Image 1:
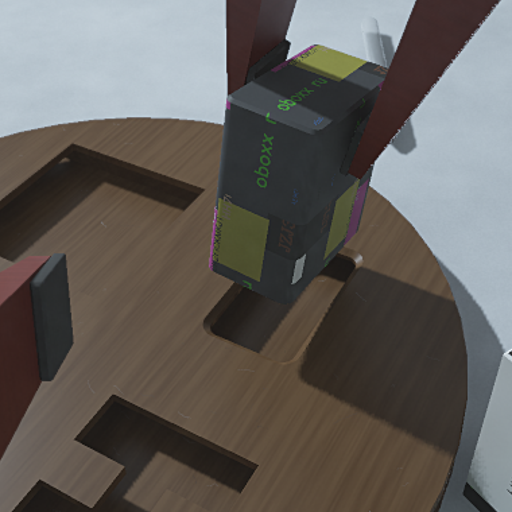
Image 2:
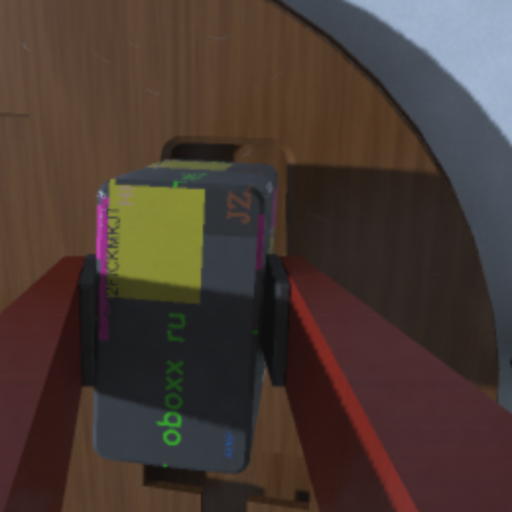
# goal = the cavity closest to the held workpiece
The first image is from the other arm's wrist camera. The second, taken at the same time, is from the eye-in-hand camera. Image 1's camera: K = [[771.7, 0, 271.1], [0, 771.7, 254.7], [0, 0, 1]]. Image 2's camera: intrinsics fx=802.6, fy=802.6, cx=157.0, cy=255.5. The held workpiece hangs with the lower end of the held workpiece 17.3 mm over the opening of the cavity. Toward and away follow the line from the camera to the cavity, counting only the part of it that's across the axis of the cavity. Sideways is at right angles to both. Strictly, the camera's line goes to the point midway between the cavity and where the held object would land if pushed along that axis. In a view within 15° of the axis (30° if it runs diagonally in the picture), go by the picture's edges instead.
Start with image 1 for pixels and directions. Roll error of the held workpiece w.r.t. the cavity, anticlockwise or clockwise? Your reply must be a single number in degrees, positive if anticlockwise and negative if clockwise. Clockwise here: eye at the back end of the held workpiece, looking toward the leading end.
-1

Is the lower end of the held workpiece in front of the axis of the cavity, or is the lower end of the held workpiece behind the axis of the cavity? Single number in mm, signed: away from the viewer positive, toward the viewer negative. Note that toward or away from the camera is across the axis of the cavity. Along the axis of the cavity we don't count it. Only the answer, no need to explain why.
0.2

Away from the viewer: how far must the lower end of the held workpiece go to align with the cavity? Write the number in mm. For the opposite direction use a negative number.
-0.2

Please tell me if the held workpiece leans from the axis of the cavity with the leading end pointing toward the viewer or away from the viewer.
toward

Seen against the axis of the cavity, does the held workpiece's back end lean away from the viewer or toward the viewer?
away

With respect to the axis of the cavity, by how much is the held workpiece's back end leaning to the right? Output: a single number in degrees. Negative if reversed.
9
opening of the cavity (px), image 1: (285, 290)
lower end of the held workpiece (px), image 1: (287, 248)
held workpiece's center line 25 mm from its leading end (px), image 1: (300, 175)
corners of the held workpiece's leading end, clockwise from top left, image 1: (209, 269), (288, 200), (357, 229), (285, 306)
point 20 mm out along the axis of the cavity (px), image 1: (285, 242)
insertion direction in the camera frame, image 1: [0.02, 0.73, 0.69]
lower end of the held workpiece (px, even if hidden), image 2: (212, 267)
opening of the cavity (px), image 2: (225, 244)
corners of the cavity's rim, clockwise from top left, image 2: (168, 143), (286, 147), (280, 341), (171, 330)
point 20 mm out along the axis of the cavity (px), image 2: (208, 273)
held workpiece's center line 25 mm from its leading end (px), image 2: (197, 292)
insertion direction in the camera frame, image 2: [0.26, -0.33, 0.91]
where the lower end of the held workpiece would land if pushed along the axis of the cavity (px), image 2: (227, 243)
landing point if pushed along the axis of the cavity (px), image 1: (287, 290)

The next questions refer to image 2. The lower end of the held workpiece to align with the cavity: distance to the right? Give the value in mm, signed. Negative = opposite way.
-0.1
